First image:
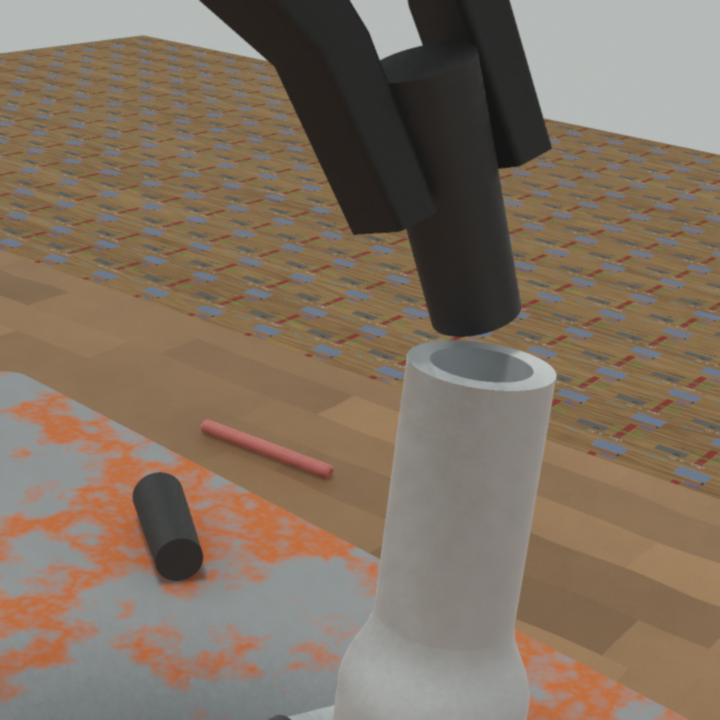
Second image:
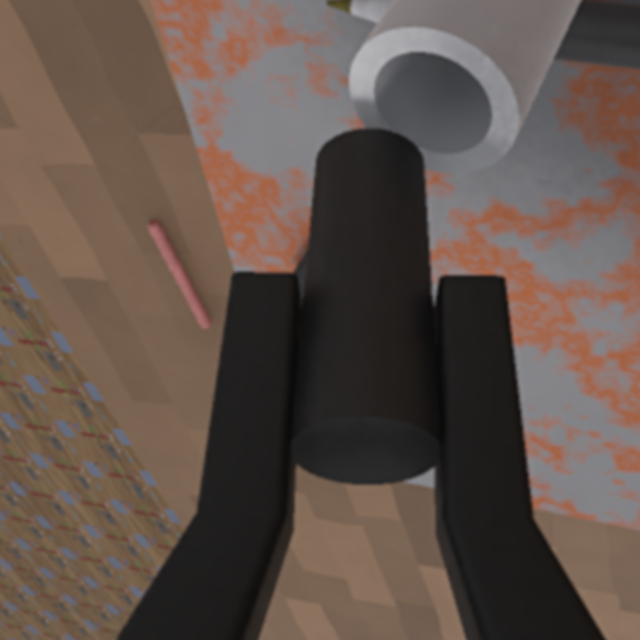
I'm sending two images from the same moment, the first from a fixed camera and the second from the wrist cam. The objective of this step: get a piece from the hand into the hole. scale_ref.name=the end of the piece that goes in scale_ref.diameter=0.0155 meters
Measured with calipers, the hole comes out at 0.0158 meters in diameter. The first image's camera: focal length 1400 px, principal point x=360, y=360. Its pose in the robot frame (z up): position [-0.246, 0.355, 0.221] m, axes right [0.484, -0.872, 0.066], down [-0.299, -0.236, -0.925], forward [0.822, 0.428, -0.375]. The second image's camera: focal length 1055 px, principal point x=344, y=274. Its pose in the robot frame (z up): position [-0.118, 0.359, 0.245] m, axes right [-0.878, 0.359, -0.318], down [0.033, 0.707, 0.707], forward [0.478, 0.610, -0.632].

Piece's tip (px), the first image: x=476, y=314
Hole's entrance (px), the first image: x=481, y=364
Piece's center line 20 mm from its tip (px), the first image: x=450, y=197
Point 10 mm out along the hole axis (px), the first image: x=491, y=300
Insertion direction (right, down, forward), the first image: [-0.11, 0.94, 0.31]
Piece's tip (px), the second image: x=369, y=166
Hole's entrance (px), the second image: x=431, y=104
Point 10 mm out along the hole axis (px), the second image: x=403, y=154
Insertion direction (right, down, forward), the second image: [0.39, -0.70, 0.60]
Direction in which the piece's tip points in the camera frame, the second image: [0.03, -0.81, 0.59]
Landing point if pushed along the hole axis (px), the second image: x=382, y=144
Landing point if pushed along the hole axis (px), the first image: x=472, y=341
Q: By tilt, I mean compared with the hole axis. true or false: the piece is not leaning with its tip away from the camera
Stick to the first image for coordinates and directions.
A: false
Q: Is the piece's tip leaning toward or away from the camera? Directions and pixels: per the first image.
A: It's leaning away from the camera.
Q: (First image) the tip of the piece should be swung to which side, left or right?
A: left
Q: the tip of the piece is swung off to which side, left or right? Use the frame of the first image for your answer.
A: right
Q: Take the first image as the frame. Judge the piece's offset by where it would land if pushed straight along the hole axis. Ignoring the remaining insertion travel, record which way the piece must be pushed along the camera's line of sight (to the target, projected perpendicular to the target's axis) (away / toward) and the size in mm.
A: Toward, 10.8 mm
